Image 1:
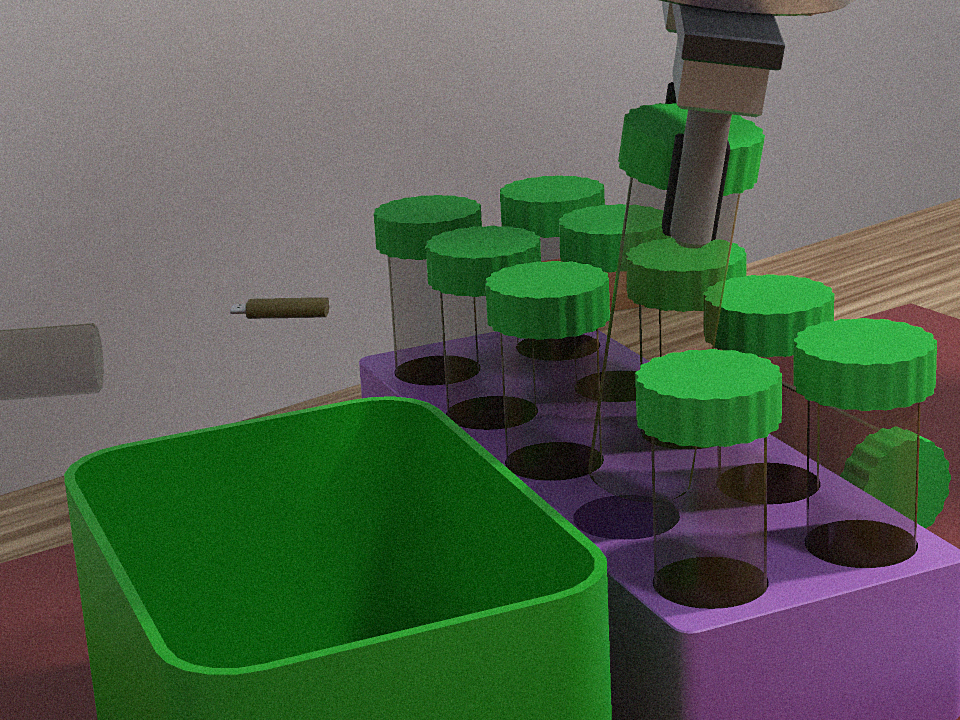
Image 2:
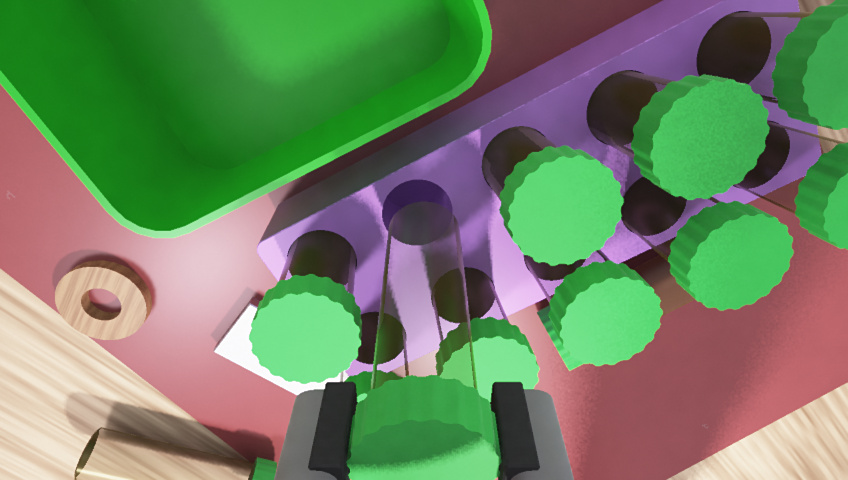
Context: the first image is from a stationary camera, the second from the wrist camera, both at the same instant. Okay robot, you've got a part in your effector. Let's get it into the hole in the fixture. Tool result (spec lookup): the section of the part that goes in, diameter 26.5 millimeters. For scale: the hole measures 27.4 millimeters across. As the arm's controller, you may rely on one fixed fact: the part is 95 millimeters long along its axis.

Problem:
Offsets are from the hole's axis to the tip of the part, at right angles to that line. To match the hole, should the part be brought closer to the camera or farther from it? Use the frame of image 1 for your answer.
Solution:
Closer
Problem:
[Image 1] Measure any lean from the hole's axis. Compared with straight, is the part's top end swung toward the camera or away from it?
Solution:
The top end is swung toward the camera.
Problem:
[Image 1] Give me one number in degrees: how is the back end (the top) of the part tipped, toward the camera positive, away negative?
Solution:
+5°
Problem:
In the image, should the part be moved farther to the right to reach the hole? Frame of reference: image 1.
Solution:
No
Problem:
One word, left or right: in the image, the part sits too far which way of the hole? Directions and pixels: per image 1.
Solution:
right
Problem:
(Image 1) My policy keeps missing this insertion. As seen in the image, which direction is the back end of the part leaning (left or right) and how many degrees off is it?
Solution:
Right, 9 degrees
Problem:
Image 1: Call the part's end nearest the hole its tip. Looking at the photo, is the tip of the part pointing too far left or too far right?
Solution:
It's pointing too far left.
